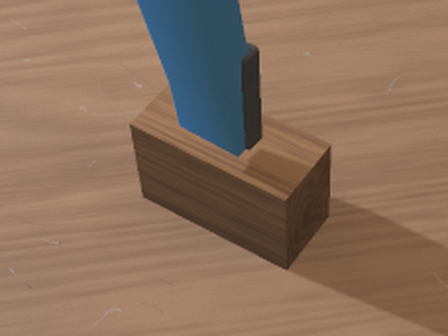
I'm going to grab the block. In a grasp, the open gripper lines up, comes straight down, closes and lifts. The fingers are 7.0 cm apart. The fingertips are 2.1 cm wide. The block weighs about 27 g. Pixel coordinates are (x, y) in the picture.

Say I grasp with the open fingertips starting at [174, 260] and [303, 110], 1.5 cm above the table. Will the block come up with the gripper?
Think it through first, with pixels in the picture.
Way in: clear.
The fingers overlap it by 1.9 cm from their tips.
Width at the pads: 2.4 cm
Once gripped, the pads press on it head-on.
Weight: about 27 g
Center of mass: [232, 171], 0.4 cm horizontally from the middle of where it's gripped
The pads can hold that.
Answer: Yes
